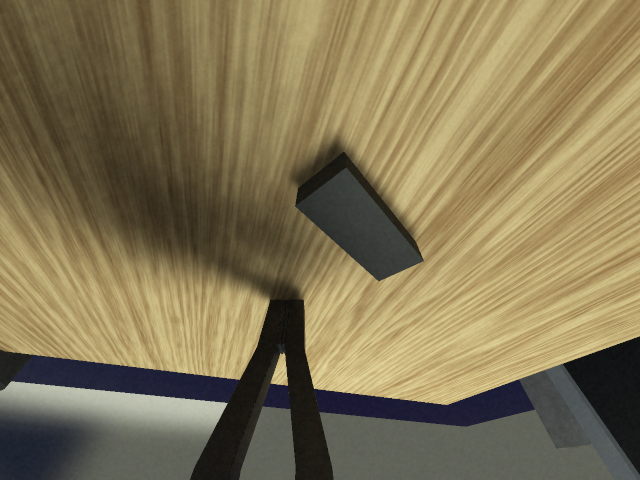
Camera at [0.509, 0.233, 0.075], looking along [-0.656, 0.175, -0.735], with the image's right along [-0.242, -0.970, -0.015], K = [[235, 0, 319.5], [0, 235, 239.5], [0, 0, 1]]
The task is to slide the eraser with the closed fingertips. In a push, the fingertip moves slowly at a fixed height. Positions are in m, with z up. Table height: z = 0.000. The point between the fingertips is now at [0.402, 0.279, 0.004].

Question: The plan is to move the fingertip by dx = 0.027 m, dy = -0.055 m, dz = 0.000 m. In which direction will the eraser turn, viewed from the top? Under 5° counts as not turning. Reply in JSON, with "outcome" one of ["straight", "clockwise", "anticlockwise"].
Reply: {"outcome": "anticlockwise"}
